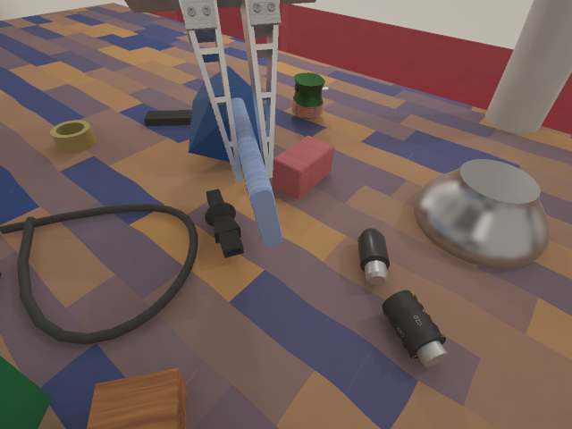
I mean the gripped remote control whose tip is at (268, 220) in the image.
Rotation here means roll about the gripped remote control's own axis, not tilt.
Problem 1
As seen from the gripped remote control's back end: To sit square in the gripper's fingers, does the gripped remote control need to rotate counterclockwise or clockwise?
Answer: counterclockwise

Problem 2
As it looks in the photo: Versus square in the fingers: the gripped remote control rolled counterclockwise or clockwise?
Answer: counterclockwise

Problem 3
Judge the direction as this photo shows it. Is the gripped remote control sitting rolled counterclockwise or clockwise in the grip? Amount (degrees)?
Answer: counterclockwise, 8 deg
